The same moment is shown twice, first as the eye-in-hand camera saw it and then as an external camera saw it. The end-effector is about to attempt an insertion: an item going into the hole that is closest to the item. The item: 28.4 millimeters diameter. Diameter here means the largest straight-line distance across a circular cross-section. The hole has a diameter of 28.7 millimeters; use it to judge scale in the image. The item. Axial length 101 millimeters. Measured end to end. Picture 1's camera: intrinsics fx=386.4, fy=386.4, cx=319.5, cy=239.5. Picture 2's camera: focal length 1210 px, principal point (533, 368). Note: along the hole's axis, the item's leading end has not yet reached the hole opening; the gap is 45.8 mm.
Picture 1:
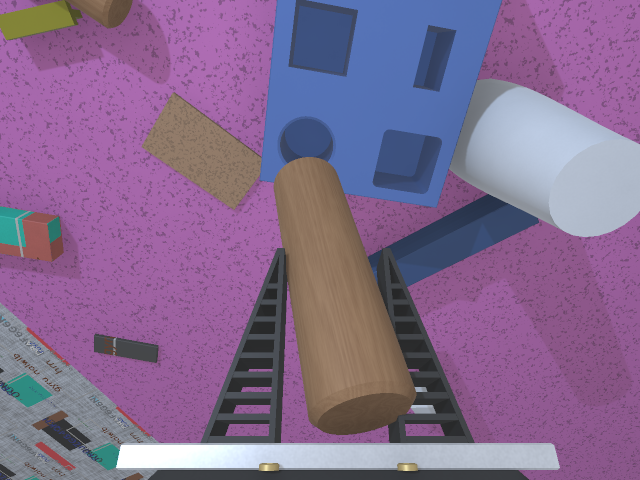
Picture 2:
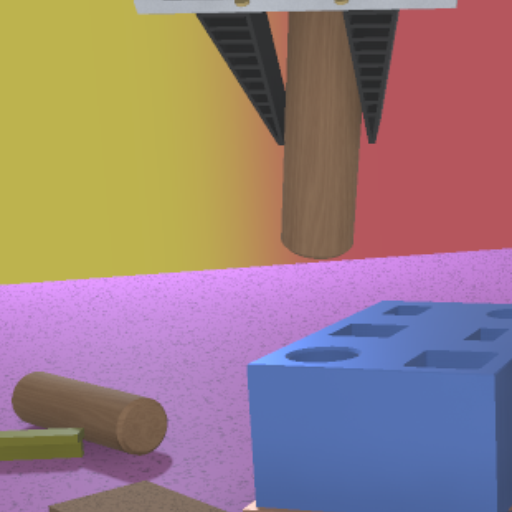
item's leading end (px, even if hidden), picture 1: (305, 182)
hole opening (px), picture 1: (306, 146)
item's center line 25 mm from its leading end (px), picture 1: (315, 220)
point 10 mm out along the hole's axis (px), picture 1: (306, 151)
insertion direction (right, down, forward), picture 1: [0.00, -0.44, 0.90]
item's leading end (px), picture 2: (317, 245)
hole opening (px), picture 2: (323, 354)
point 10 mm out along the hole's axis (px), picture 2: (322, 330)
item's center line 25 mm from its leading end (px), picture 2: (319, 187)
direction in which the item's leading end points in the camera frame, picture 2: [-0.14, 0.84, 0.52]
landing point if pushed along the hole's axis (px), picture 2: (323, 357)
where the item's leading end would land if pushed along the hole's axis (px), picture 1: (308, 156)
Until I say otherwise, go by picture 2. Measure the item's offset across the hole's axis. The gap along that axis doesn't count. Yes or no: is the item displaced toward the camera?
Yes
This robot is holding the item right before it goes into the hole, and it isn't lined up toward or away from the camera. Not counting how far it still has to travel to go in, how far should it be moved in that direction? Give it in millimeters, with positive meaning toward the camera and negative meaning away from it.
-5.4 mm
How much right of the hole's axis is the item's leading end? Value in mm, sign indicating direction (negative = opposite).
-0.4
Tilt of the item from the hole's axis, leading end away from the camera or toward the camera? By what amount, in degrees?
20.0 deg away
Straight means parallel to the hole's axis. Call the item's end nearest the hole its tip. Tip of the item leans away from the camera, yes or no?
Yes
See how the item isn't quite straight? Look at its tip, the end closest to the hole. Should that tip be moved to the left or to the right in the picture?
Right
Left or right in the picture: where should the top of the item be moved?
Left
